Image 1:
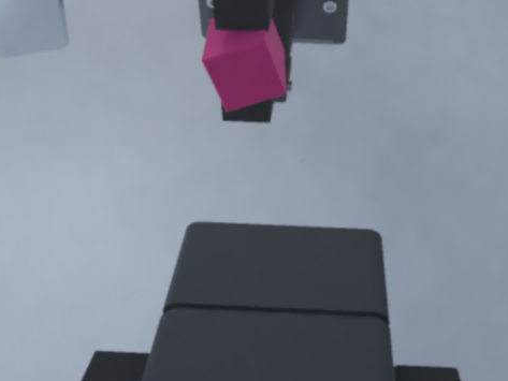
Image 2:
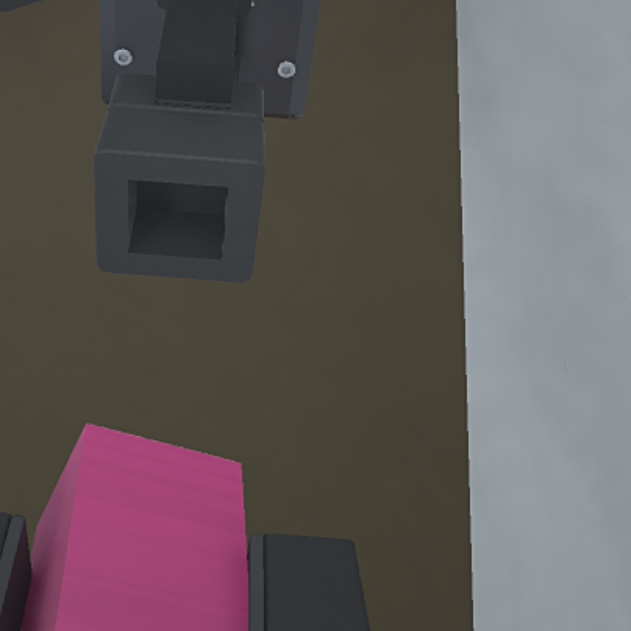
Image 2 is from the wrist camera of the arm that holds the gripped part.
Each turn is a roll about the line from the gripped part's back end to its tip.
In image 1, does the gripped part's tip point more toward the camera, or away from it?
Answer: toward
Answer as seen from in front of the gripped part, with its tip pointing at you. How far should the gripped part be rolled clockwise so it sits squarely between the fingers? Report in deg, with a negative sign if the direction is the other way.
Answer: 19
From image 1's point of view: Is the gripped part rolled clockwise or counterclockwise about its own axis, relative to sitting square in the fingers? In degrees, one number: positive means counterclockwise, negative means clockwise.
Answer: 19
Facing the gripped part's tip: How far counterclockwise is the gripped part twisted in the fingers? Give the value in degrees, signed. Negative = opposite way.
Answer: 19
